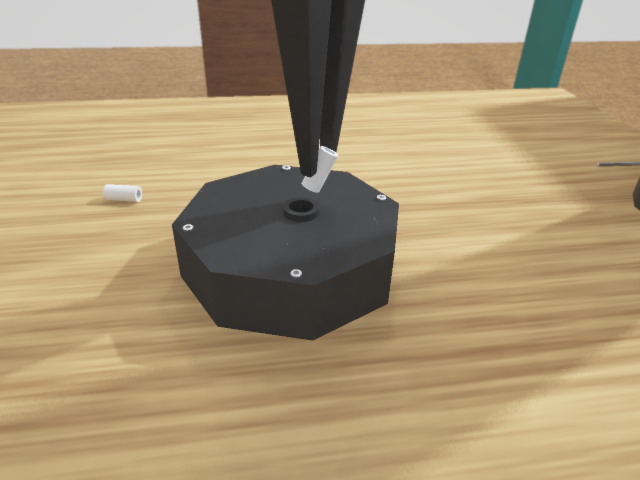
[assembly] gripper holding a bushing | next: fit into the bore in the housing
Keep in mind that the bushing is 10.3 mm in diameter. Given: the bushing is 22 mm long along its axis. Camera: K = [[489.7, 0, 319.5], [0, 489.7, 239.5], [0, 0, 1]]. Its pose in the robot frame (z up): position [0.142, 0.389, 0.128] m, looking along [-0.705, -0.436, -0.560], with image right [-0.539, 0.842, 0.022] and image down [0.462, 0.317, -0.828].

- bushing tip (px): (310, 187)
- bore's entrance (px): (301, 206)
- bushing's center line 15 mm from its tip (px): (323, 162)
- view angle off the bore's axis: 60°
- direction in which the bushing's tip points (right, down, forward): [-0.45, 0.81, 0.36]
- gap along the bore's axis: 7 mm
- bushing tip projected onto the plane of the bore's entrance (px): (310, 198)
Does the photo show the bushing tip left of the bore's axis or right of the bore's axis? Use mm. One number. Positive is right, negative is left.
5
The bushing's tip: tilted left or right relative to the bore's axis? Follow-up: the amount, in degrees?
26° left
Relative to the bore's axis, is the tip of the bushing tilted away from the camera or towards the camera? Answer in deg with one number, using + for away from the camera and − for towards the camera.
-9
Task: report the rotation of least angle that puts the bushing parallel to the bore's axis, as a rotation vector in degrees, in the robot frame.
[17, 22, 0]
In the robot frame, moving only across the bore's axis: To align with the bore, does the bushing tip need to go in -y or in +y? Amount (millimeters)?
0 mm
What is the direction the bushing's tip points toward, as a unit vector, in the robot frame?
[0.36, -0.28, -0.89]
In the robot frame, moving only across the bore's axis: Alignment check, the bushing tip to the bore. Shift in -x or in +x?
+x
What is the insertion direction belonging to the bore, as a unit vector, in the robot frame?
[0.00, 0.00, -1.00]
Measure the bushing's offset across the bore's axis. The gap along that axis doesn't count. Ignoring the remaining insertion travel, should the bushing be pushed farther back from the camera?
No.
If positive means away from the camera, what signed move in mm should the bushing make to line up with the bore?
-8 mm
